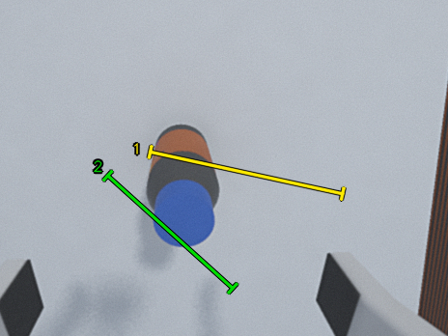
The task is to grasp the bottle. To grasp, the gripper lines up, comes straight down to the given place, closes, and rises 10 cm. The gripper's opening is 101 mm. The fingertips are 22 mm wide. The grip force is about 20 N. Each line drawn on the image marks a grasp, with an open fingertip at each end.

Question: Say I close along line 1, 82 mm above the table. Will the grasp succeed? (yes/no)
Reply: no
